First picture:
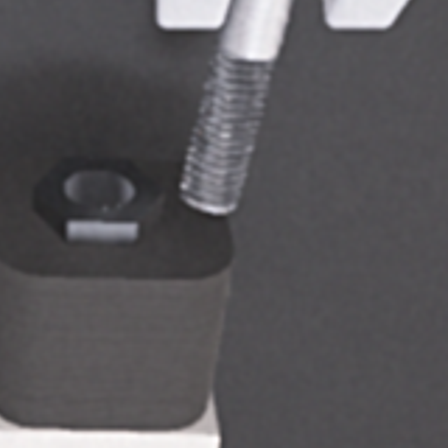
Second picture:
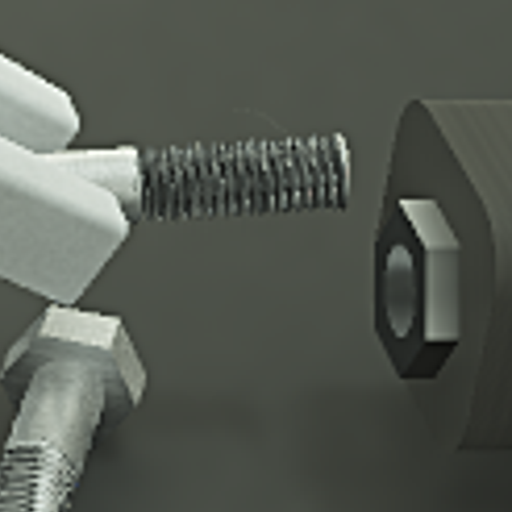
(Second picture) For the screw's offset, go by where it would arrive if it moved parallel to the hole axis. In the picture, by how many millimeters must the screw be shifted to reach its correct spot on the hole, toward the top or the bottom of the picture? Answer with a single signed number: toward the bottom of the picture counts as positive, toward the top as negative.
+12.0 mm
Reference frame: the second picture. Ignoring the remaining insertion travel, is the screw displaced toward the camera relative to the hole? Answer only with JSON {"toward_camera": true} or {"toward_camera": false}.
{"toward_camera": false}
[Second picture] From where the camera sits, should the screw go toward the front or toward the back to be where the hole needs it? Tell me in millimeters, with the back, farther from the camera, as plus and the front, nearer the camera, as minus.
-8.9 mm
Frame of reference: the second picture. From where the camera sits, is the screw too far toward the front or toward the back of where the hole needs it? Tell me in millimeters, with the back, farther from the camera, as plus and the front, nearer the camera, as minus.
+8.9 mm
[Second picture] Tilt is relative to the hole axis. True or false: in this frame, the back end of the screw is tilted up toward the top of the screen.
False
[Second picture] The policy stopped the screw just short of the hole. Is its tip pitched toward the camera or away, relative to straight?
Its tip is pitched toward the camera.
